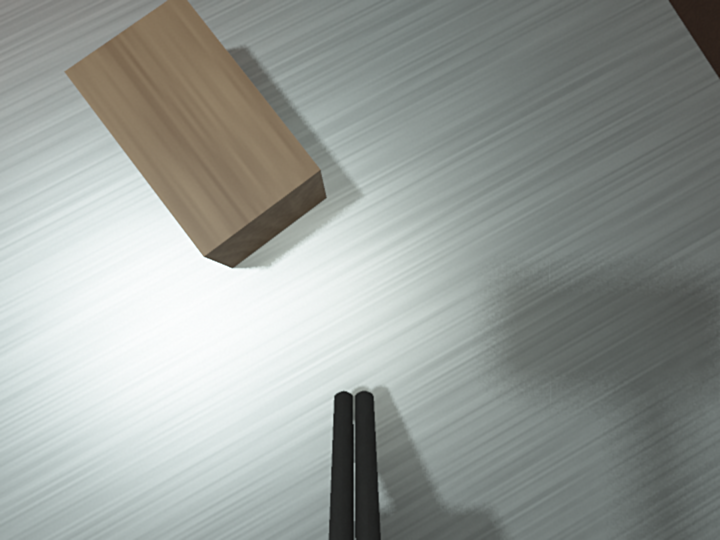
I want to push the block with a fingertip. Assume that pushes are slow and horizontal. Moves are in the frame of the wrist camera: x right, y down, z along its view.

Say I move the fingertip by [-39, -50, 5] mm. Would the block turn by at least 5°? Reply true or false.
true

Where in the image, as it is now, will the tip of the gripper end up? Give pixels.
[219, 220]
